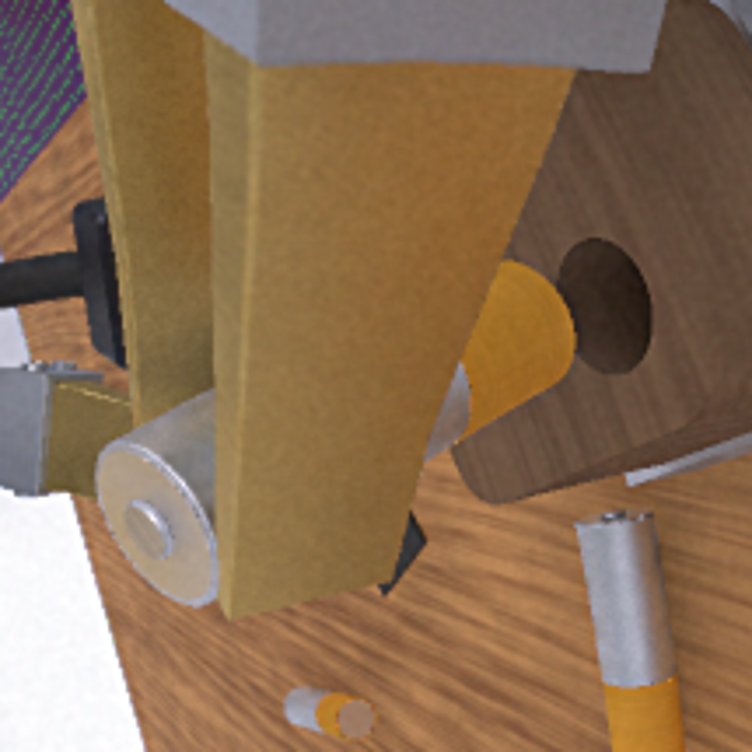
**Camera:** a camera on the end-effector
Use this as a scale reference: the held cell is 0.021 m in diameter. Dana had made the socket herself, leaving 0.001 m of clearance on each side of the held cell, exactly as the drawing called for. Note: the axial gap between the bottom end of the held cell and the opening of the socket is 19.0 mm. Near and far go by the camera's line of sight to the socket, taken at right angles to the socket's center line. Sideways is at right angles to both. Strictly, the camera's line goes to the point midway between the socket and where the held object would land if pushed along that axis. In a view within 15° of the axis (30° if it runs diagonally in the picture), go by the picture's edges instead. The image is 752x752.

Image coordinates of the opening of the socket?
(602, 307)
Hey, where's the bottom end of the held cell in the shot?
(515, 325)
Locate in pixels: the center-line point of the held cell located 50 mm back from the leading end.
(280, 451)
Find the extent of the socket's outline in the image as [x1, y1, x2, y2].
[556, 237, 652, 376]
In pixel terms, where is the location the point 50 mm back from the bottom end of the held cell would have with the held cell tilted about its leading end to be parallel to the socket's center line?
(203, 388)
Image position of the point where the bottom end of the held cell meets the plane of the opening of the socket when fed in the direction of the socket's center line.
(609, 312)
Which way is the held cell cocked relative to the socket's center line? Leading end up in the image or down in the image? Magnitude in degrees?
Up, 11°
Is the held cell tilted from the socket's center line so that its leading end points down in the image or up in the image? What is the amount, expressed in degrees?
Up, 11°
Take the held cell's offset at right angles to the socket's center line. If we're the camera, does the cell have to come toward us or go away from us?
away from us
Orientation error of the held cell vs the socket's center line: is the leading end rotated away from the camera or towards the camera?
Away
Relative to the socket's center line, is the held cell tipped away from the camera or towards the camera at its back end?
Towards
